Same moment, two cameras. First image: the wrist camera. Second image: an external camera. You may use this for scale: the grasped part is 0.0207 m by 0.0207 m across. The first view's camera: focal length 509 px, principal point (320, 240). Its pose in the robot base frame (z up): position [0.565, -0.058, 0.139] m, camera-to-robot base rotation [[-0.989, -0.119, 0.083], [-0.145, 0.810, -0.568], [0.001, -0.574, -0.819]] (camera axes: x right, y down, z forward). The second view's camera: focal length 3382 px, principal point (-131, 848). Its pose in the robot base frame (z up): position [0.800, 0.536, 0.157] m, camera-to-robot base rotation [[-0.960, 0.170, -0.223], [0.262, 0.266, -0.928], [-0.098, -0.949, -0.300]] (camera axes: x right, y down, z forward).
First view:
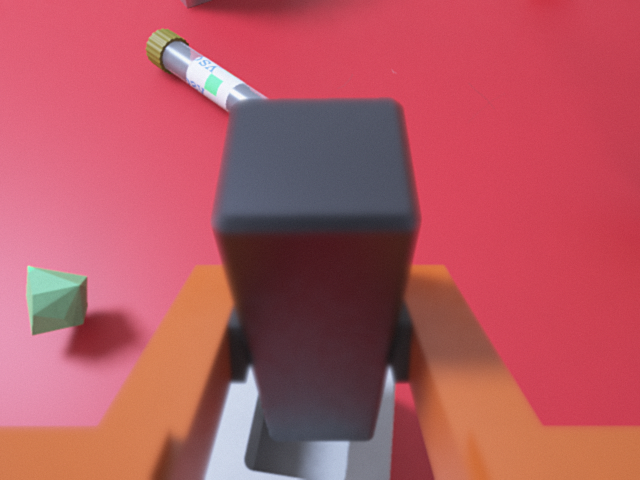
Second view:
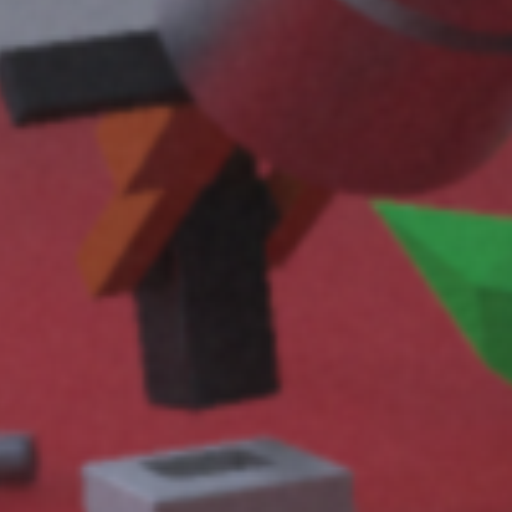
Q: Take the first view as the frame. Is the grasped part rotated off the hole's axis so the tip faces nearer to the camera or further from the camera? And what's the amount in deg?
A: 3.5° nearer

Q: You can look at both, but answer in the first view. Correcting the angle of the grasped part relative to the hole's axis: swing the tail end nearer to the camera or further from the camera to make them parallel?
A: Nearer

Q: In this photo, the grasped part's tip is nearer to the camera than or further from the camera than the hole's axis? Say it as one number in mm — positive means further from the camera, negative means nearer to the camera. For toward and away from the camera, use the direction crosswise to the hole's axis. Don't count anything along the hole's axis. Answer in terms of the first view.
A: 3.2

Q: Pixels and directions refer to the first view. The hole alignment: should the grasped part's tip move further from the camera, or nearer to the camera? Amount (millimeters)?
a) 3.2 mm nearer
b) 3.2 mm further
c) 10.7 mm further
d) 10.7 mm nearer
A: a

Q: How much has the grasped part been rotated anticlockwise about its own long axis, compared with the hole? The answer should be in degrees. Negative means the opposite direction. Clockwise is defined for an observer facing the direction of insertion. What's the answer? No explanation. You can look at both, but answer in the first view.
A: 8.4
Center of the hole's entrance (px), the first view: (301, 424)
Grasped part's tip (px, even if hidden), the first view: (321, 392)
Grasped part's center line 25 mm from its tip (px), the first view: (320, 335)
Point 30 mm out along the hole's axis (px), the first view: (296, 376)
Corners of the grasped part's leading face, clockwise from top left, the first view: (280, 352), (363, 352), (368, 436), (275, 437)
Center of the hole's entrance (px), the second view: (205, 463)
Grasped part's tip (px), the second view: (213, 401)
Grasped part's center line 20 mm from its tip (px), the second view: (202, 300)
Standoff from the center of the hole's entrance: 11.3 mm
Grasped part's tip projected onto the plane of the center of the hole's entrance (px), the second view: (217, 457)
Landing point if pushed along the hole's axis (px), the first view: (321, 408)
